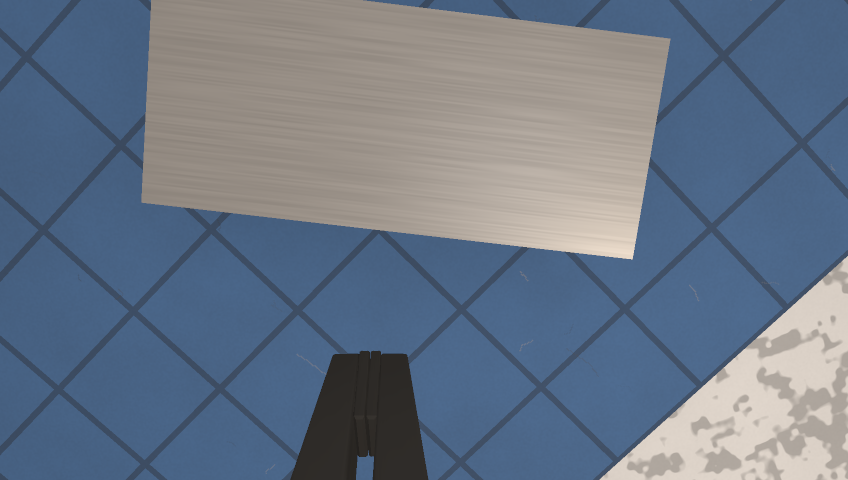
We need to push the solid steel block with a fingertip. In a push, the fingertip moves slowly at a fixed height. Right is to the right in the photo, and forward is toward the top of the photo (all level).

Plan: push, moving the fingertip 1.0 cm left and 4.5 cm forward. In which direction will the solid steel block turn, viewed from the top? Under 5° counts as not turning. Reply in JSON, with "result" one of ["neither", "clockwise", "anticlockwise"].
{"result": "clockwise"}

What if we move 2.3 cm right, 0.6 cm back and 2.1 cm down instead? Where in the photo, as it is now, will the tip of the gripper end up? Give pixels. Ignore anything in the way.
[475, 362]

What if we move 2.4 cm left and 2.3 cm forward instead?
[252, 261]
